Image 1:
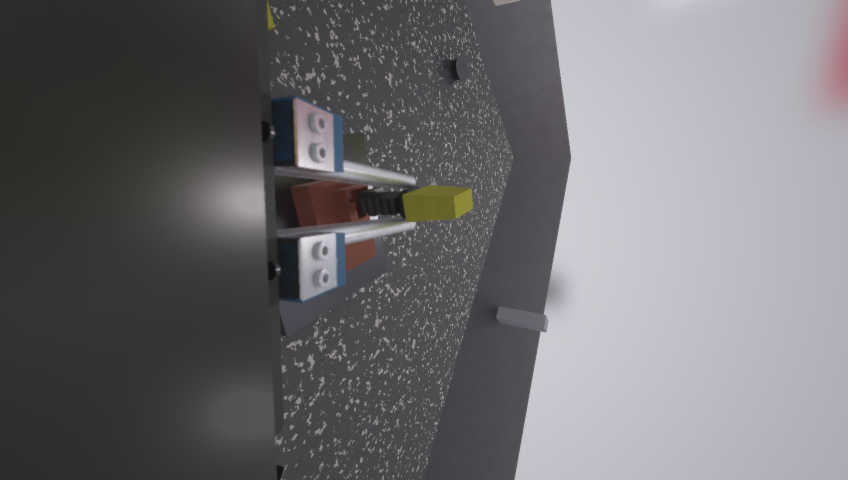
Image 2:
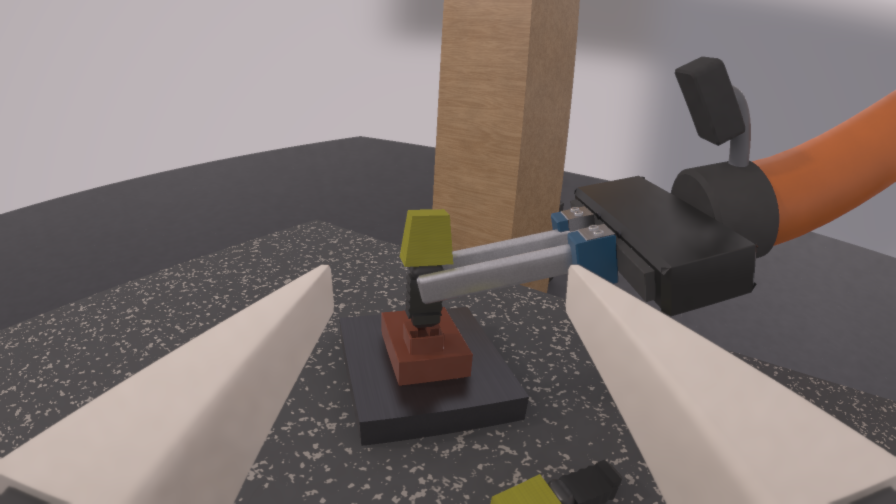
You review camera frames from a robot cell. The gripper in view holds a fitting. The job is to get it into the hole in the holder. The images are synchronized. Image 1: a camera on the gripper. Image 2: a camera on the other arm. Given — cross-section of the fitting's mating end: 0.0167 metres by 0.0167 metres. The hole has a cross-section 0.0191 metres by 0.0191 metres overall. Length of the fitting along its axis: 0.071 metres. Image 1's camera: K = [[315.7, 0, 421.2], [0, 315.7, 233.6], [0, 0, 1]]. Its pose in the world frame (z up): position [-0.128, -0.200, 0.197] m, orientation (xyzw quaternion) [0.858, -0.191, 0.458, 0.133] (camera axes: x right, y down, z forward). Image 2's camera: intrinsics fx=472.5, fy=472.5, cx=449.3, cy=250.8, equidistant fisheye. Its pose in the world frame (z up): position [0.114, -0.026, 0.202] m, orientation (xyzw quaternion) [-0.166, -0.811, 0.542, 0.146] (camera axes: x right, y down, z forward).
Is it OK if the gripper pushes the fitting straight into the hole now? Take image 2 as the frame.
Yes. It's lined up and straight, so push it straight in.
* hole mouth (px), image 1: [359, 203]
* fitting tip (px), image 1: [365, 202]
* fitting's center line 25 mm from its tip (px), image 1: [395, 202]
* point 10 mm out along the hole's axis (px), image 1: [371, 203]
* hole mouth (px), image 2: [423, 328]
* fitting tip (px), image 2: [423, 323]
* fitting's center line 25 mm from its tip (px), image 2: [424, 286]
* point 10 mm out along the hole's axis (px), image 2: [424, 314]
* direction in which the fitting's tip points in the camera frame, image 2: [-0.07, 0.93, 0.37]
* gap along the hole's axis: 4 mm
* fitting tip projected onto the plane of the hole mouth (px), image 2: [422, 328]
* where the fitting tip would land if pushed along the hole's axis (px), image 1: [360, 202]
